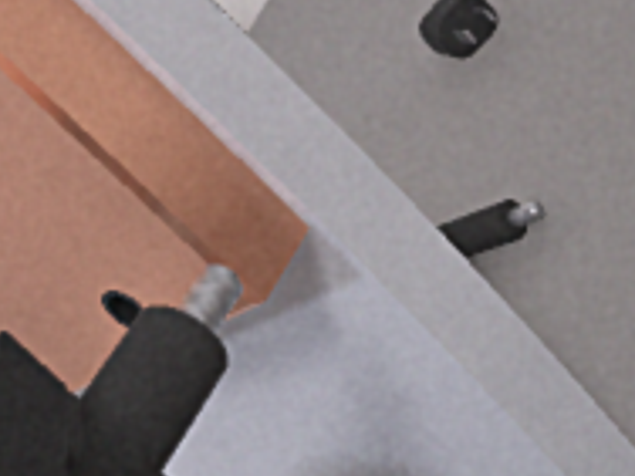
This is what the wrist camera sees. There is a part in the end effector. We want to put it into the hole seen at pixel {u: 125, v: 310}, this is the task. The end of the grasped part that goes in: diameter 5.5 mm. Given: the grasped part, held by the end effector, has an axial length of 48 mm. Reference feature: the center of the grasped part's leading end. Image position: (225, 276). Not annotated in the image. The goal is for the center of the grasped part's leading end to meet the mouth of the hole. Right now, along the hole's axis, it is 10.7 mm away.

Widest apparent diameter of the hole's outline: 40 px
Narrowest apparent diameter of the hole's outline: 21 px
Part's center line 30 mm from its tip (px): (96, 470)
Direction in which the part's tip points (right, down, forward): [0.52, -0.65, 0.55]
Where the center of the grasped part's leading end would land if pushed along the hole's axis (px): (262, 218)
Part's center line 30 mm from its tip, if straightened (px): (96, 470)
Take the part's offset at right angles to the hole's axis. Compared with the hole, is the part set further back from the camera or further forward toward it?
Further forward
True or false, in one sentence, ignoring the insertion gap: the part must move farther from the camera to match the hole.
True, it must move farther from the camera.
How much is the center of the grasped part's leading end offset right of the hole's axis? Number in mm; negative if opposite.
8.5
